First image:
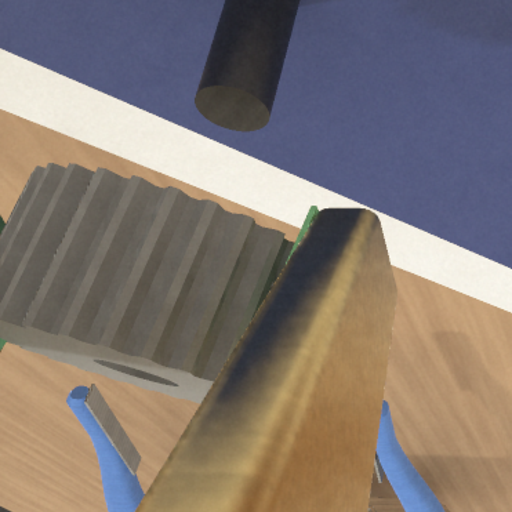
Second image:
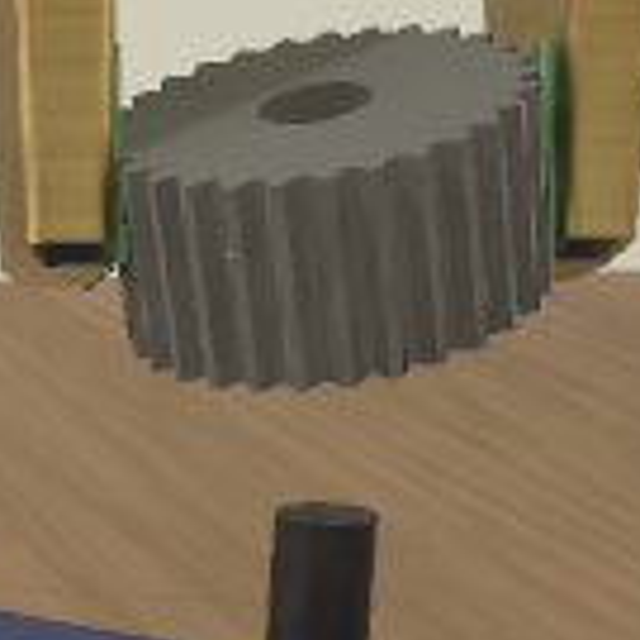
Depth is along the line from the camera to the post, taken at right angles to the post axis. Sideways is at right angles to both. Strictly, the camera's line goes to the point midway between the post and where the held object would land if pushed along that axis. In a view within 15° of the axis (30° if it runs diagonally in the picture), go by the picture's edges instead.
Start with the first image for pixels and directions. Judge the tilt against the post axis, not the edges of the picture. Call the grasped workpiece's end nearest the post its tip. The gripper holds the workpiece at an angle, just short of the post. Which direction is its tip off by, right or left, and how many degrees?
Right, 7 degrees

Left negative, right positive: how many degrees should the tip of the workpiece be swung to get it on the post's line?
-7°

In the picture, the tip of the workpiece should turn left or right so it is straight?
left

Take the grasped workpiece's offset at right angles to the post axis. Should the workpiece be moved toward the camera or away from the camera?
toward the camera

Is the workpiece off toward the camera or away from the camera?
away from the camera

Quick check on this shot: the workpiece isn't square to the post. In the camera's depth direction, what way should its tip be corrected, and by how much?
Away from the camera, 16°

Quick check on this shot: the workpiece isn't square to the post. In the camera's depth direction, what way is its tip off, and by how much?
Toward the camera, 16°

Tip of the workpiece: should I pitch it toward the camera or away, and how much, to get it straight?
Away, 16°
